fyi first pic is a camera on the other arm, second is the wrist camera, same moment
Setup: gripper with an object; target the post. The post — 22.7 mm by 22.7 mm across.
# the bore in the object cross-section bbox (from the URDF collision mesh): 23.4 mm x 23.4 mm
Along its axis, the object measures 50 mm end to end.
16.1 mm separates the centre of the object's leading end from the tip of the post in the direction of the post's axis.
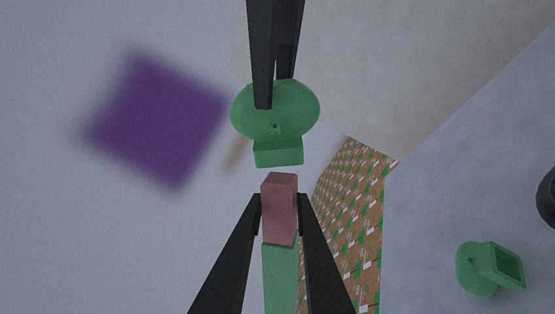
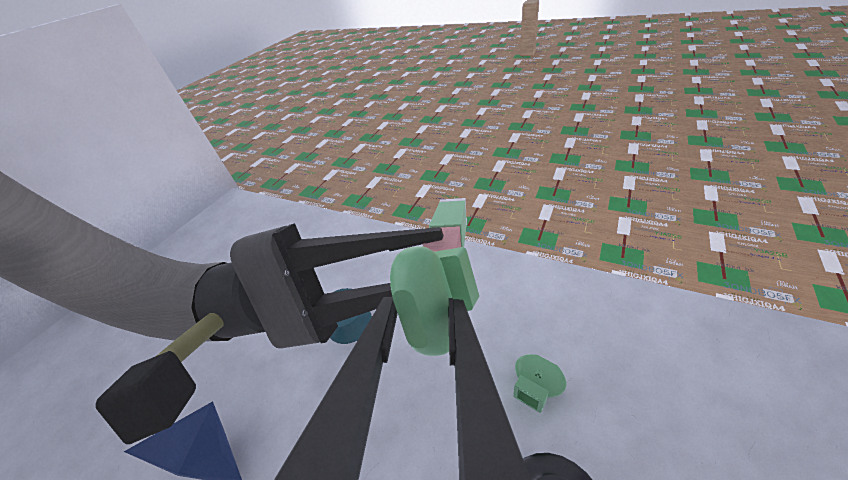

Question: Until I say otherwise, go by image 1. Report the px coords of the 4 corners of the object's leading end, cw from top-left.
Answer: [259, 143], [300, 139], [304, 164], [255, 169]

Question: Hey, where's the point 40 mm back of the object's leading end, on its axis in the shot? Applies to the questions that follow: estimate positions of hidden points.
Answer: [273, 100]

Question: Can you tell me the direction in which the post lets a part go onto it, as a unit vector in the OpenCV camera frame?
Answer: [0.02, 0.94, 0.35]

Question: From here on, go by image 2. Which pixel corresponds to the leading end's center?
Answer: [447, 276]

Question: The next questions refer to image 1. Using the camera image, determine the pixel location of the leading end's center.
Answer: [279, 153]

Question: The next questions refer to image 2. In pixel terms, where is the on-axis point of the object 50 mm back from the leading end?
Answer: [410, 319]

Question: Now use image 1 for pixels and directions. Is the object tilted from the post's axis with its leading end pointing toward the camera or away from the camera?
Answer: Away

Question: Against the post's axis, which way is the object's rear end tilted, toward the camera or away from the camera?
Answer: Toward

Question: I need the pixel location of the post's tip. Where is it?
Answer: [279, 177]

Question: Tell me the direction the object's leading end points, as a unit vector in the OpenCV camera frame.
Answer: [0.11, 0.81, 0.57]

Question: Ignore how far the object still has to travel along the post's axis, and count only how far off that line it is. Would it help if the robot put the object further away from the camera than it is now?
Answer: No

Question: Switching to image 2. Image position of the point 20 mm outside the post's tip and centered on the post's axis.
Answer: [435, 281]

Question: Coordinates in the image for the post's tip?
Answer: [439, 267]

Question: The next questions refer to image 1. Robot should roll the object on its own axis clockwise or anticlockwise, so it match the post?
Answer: clockwise

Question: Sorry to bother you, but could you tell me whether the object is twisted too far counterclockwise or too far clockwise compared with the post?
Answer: Counterclockwise

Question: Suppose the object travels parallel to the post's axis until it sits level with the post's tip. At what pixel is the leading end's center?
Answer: [280, 173]

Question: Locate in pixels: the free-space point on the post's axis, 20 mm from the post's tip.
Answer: [279, 151]

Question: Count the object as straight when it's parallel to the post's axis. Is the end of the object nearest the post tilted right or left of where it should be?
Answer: right

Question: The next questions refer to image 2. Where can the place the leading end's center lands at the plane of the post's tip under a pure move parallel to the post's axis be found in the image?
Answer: [449, 265]

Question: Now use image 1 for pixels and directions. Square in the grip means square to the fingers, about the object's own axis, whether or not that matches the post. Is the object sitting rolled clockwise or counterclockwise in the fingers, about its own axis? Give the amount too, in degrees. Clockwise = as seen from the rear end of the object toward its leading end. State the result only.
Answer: Counterclockwise, 19°
